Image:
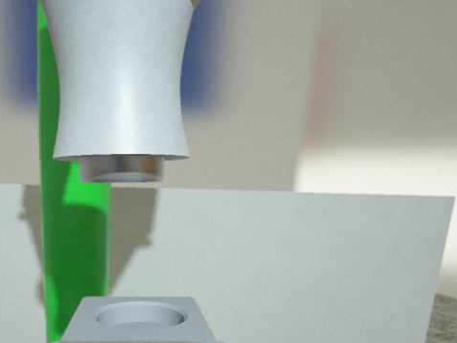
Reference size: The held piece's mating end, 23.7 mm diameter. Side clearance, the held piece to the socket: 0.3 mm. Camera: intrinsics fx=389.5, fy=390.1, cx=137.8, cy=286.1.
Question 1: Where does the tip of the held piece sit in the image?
x=122, y=182
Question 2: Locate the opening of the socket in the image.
x=140, y=313
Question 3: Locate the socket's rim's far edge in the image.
x=139, y=302
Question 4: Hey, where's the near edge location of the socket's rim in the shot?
x=141, y=328
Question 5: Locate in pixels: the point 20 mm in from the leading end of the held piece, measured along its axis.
x=120, y=105
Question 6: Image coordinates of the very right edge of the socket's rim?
x=184, y=313
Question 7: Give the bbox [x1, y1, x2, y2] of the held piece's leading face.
[82, 182, 161, 182]
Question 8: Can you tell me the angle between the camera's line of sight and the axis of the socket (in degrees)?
73°
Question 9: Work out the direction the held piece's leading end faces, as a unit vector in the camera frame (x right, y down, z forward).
[0.01, 0.97, 0.26]
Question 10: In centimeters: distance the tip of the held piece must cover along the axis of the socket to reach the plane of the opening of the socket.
3.56 cm
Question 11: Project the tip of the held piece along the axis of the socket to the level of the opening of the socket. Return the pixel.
x=123, y=303
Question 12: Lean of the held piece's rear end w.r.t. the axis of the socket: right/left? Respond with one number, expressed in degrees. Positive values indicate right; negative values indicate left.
-1
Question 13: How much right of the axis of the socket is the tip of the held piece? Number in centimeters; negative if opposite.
-0.50
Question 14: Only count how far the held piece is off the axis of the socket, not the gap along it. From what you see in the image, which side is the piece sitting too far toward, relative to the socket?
The left
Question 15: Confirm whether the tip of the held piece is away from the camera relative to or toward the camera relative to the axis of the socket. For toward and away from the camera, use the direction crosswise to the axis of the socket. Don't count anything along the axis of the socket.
away
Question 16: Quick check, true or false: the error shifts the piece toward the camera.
False
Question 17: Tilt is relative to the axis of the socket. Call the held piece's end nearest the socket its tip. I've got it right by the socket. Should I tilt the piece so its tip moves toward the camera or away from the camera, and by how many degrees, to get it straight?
Tip toward the camera, 2°
